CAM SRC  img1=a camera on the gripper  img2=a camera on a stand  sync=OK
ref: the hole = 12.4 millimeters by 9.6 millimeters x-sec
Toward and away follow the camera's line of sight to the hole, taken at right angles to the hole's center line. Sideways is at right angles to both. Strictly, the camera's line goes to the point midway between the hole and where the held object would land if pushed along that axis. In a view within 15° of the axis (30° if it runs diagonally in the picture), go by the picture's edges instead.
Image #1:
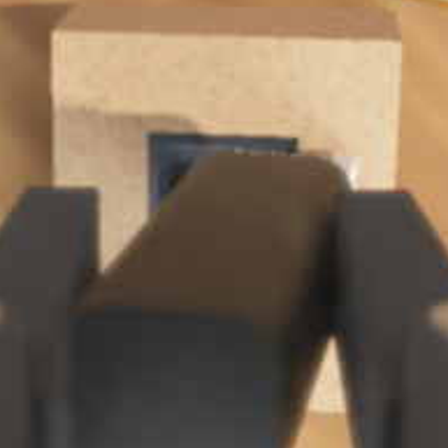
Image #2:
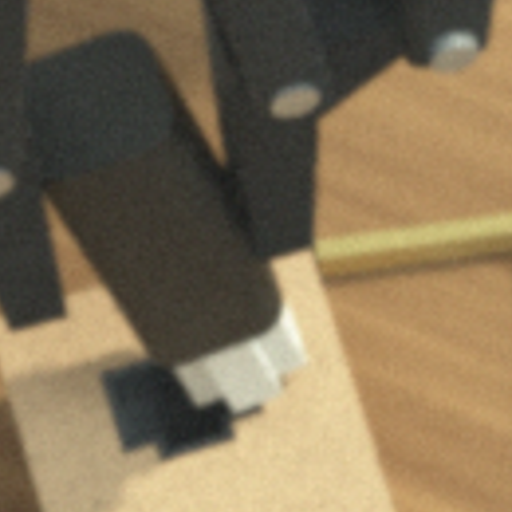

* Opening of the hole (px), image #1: x=222, y=182
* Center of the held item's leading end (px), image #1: x=294, y=187
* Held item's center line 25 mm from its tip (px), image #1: x=250, y=265
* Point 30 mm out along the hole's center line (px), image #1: x=196, y=287
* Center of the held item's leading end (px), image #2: x=244, y=358
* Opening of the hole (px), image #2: x=181, y=392
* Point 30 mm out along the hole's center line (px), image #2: x=135, y=257
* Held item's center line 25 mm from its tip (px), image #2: x=178, y=250
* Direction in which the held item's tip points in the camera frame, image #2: [0.11, 0.43, 0.90]
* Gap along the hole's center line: 2 mm
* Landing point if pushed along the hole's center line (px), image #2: x=247, y=368
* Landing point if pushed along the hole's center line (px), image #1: x=294, y=181
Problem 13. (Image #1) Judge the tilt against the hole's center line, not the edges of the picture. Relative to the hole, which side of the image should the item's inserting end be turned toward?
Left
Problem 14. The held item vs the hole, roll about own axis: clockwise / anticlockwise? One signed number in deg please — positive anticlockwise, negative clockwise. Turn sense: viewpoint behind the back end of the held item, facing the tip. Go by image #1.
0
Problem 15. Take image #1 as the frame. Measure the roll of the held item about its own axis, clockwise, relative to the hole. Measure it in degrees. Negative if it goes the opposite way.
0
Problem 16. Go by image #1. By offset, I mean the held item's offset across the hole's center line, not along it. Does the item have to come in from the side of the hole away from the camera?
No
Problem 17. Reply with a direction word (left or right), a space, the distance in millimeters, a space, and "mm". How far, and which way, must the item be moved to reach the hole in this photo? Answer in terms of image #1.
left 7 mm
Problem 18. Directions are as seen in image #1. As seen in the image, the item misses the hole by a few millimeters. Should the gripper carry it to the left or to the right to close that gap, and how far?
To the left, 7 mm
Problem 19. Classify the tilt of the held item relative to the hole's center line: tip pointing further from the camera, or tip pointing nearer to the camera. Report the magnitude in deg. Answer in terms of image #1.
0 degrees
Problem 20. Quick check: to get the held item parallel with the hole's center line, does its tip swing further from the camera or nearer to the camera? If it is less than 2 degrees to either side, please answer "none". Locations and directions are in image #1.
none
